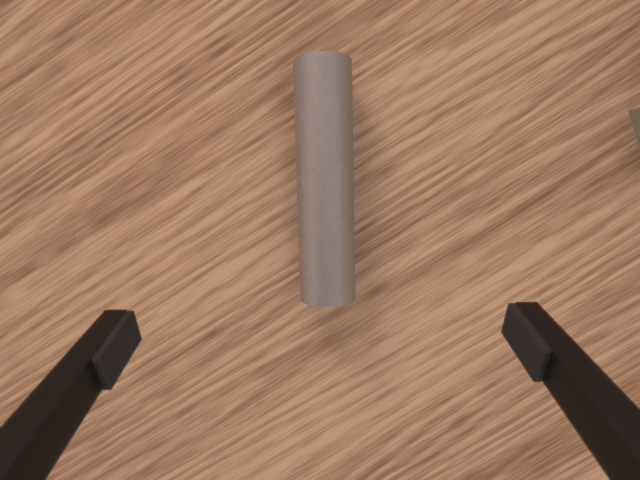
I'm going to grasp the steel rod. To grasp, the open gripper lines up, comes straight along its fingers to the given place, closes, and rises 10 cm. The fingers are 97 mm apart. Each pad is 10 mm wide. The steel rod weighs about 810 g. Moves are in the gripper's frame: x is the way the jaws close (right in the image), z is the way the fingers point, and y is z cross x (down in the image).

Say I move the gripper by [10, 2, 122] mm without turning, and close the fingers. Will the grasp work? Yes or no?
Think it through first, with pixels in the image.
Open fingertips: [249, 185] and [424, 182]
Their height above the table: 17 mm
Way in: clear.
The fingers overlap it by 17 mm from their tips.
Width at the pads: 31 mm
Once gripped, the pads press on it head-on.
Weight: about 810 g
Center of mass: [325, 184]
The pads can hold that.
Answer: Yes

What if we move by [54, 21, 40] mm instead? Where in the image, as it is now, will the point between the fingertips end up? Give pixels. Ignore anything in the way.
[462, 295]

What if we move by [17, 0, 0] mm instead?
[386, 319]

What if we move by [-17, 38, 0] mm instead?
[269, 420]

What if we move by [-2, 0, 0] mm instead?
[314, 320]
